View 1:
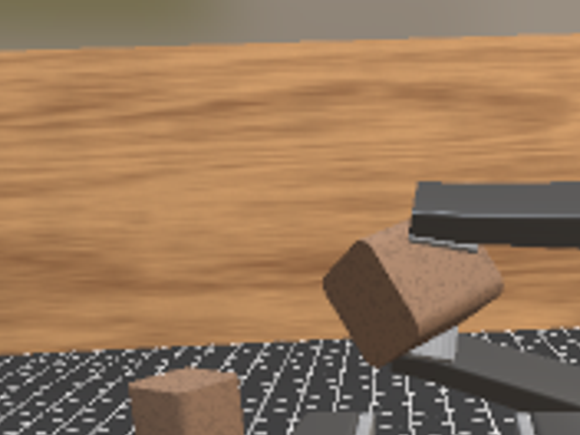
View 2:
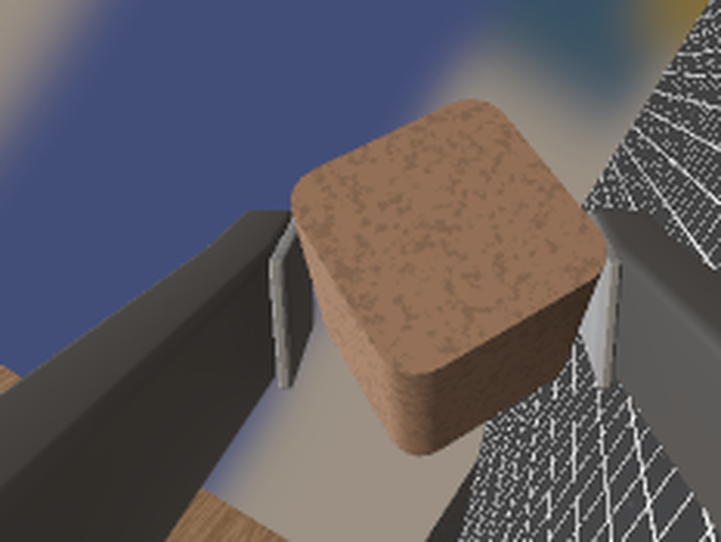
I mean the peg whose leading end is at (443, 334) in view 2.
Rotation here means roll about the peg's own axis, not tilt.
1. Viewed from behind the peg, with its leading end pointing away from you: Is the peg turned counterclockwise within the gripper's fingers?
Yes
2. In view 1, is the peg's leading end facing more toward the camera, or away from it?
Toward
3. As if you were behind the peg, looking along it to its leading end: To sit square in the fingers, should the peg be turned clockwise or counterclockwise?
Clockwise
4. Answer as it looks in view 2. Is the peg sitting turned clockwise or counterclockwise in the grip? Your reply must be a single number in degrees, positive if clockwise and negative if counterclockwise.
-32
